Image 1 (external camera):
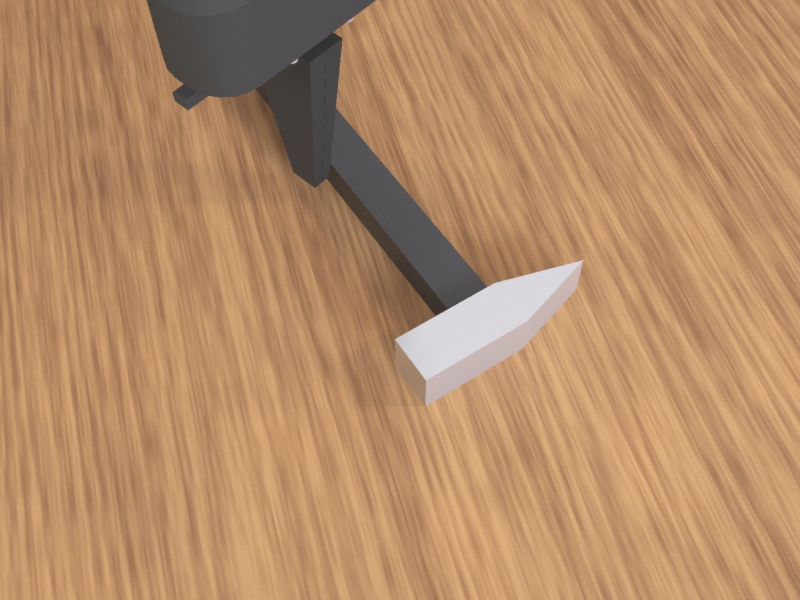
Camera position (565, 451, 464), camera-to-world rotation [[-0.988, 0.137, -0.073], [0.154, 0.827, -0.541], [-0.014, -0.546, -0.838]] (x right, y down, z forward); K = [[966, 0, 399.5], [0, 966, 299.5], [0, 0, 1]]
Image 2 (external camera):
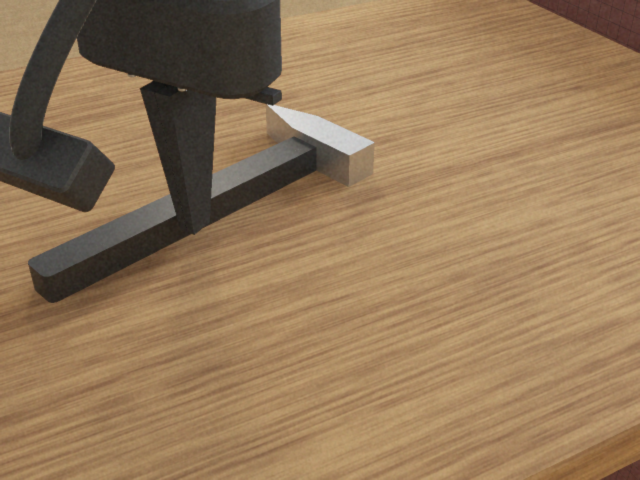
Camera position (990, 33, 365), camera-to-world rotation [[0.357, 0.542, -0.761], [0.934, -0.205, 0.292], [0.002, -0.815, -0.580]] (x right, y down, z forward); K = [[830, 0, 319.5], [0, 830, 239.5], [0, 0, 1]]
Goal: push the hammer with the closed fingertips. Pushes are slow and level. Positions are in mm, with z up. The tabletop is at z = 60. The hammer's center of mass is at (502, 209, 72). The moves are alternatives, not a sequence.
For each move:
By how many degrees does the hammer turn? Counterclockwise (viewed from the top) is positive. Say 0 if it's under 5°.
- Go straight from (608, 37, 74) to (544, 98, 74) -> -11
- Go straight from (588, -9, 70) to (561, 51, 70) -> 0
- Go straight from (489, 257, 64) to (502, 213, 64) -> 0
